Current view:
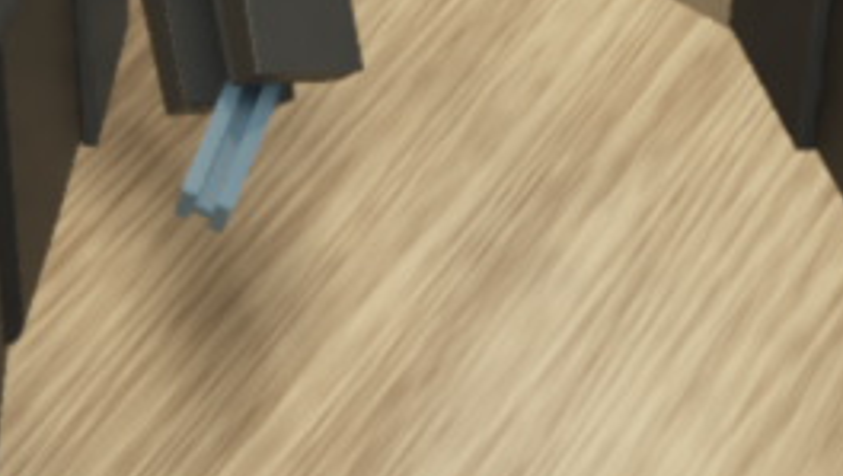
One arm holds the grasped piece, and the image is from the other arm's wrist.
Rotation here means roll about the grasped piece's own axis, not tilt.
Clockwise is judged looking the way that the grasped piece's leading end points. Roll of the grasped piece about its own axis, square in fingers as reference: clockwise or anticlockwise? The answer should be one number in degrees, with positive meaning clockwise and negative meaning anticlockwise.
27.1

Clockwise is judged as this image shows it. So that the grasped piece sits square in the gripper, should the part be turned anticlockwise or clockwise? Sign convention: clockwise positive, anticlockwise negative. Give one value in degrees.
27.1

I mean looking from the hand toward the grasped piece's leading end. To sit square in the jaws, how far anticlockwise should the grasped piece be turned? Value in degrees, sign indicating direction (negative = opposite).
27.1
